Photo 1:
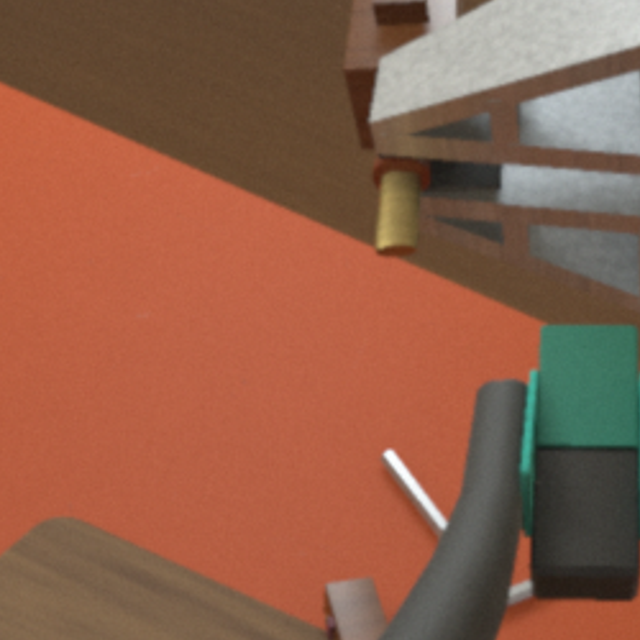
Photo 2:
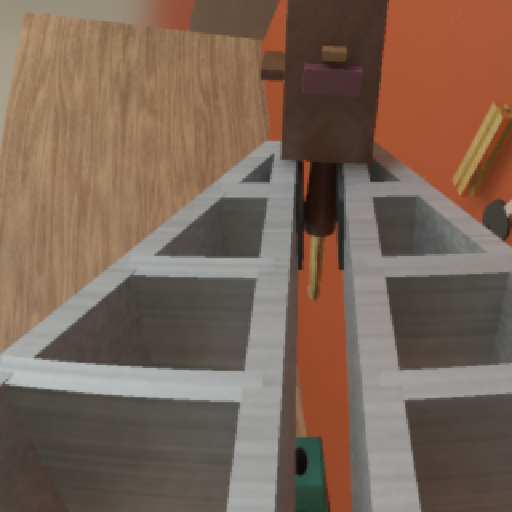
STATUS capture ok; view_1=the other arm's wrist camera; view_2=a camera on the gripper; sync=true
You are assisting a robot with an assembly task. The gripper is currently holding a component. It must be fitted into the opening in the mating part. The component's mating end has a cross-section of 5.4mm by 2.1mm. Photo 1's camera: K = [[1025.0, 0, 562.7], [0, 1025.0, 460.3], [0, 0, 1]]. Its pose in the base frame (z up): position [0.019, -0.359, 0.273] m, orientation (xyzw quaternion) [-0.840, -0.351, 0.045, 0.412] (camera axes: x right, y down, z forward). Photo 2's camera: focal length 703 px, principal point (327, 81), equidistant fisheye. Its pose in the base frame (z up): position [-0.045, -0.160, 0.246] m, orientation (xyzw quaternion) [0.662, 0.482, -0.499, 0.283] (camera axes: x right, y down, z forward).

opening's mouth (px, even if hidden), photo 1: (589, 343)
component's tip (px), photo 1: (395, 251)
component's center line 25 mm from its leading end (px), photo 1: (405, 130)
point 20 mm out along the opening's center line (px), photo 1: (591, 211)
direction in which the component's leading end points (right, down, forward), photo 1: [0.05, 0.79, -0.61]
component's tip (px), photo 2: (314, 291)
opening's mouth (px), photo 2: (300, 461)
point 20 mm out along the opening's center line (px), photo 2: (288, 391)
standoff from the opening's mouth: 17 mm
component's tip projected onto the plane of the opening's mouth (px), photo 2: (320, 353)
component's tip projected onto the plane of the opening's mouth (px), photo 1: (380, 362)

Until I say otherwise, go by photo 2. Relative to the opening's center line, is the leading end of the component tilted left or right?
left

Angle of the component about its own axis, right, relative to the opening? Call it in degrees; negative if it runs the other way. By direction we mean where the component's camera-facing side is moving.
-1

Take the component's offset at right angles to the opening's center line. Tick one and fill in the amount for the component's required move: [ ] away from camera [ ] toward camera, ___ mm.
Toward camera, 24 mm

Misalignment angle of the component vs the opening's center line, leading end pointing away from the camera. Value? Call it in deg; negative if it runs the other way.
-4

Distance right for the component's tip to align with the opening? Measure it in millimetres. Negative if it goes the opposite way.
-6

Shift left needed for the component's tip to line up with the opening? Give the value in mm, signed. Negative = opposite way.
6

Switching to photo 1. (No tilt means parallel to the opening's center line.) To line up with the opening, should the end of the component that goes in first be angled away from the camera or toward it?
away

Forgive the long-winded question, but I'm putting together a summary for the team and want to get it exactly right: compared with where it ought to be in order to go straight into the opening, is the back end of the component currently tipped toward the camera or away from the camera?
Away
